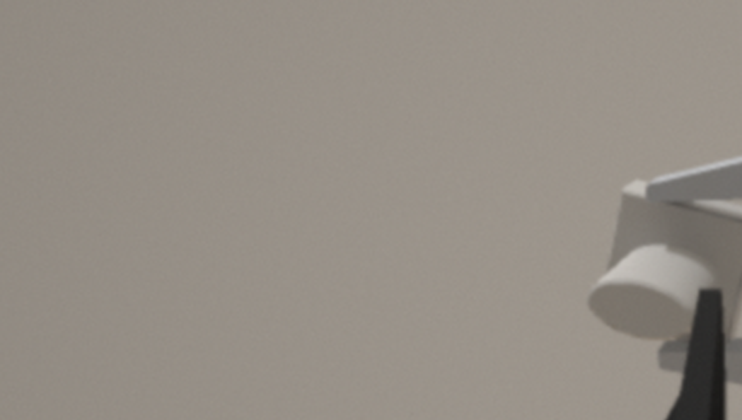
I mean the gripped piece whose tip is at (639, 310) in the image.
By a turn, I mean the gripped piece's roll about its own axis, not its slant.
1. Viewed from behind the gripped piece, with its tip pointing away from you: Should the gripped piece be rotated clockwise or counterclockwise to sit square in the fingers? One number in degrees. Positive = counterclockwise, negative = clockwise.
-16
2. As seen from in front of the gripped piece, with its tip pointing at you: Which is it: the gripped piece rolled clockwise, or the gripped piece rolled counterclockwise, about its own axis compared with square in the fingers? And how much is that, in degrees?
16° clockwise
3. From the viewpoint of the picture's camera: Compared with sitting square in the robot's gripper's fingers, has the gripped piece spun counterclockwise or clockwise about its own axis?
Clockwise
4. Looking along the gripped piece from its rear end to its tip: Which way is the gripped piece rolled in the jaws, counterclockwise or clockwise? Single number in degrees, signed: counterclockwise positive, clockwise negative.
16
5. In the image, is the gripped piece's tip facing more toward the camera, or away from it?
Toward
